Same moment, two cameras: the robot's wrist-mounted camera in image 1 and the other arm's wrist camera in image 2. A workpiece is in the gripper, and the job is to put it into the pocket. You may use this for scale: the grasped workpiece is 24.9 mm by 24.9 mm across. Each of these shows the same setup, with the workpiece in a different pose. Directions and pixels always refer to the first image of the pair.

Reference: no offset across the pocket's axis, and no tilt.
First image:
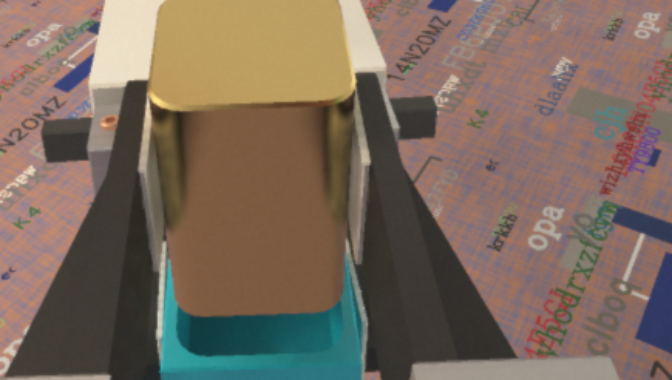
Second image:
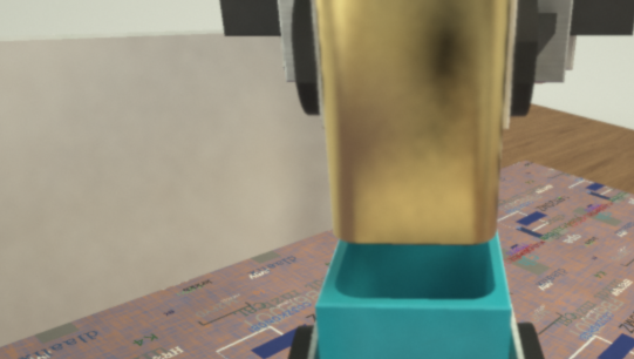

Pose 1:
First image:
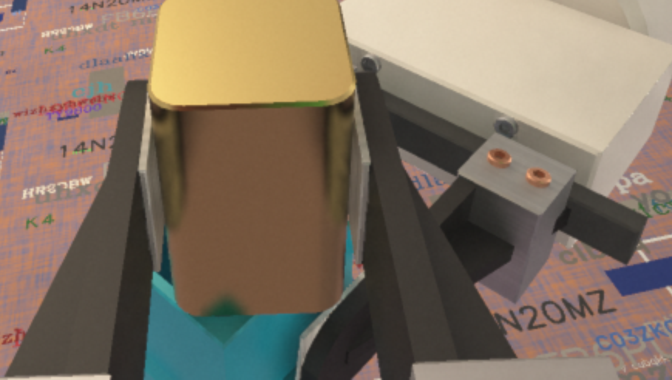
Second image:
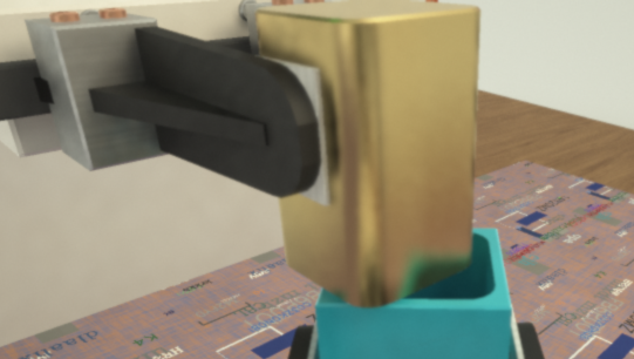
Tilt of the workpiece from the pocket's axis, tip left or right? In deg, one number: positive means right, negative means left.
0
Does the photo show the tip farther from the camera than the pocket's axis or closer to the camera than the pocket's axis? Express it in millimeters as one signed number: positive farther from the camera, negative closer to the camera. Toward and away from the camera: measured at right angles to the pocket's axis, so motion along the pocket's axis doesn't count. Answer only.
-4
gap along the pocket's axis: 0 mm

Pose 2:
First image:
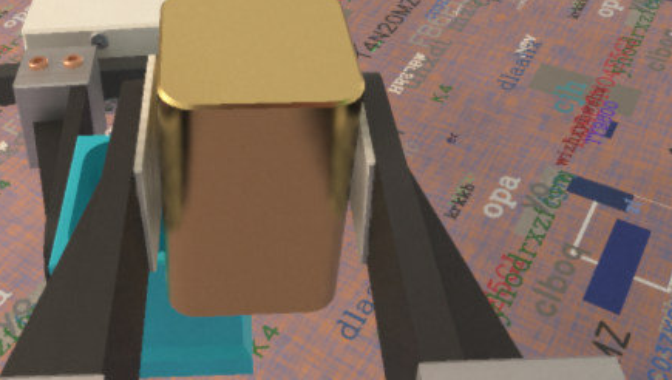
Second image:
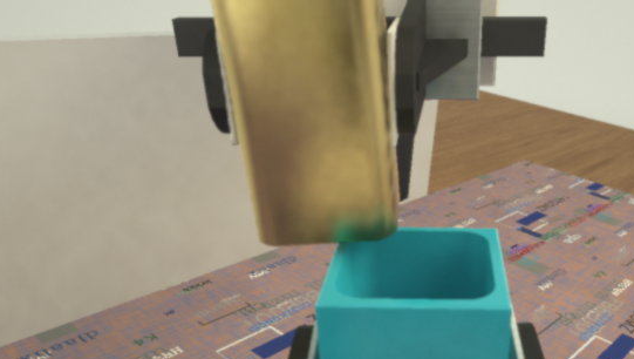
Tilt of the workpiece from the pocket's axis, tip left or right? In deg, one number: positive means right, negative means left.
-3
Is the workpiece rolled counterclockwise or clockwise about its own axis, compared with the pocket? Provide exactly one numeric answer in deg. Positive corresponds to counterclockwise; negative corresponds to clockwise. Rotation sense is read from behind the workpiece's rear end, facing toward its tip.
3
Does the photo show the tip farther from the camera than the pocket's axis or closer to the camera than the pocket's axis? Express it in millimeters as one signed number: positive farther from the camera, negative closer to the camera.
-16
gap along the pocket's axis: 2 mm
